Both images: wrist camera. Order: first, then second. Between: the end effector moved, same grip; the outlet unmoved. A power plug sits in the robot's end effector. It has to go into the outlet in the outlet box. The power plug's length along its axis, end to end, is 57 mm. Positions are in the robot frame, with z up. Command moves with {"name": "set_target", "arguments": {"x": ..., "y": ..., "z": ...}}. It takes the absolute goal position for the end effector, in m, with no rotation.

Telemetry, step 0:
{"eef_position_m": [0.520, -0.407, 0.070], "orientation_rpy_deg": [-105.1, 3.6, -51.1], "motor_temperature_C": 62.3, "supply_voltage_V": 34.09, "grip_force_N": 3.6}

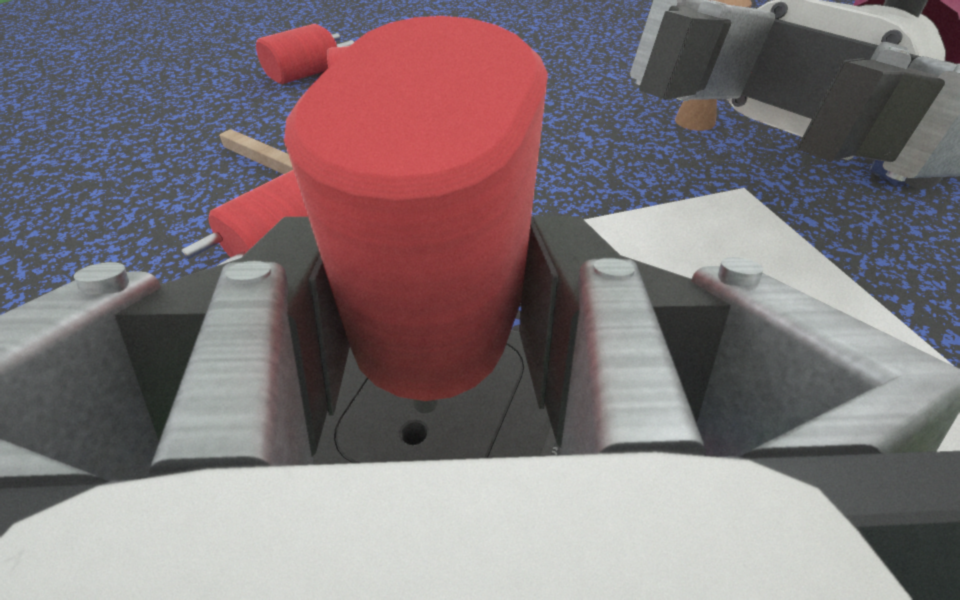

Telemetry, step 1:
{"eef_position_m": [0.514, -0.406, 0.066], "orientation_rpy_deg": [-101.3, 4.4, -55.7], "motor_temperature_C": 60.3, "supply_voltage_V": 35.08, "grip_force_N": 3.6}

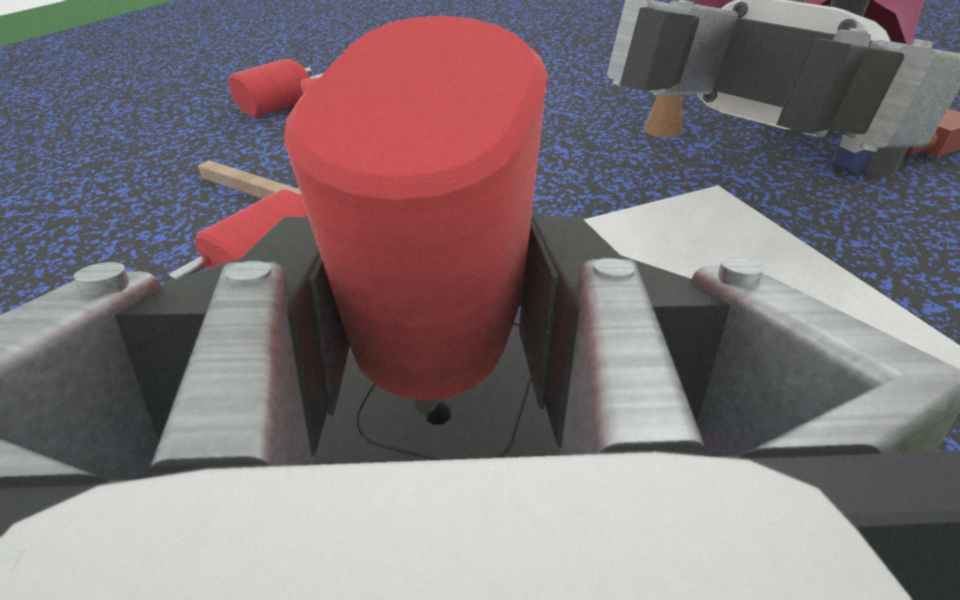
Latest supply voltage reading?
35.08 V
